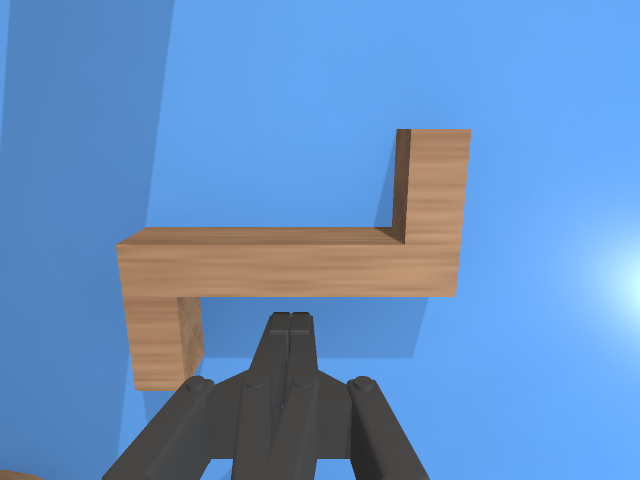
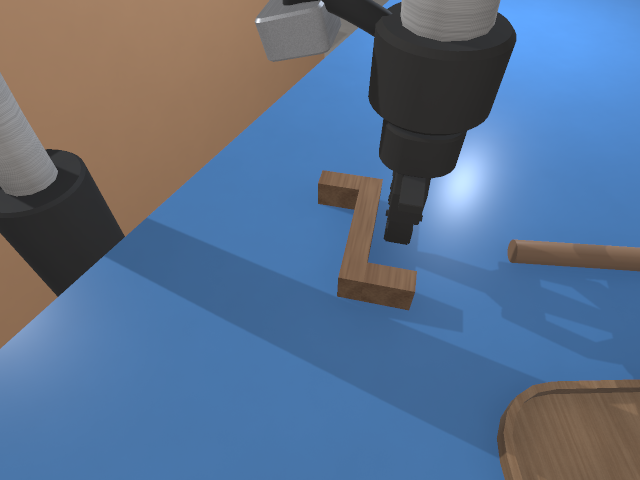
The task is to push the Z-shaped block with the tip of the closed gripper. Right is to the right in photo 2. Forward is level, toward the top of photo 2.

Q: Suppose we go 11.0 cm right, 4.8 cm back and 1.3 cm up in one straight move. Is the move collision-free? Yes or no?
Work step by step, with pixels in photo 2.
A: Path of the gripper's tip: [397, 235] to [568, 276]
Height above the table: 1.7 cm to 3.0 cm
Nothing is in the way.
Answer: Yes
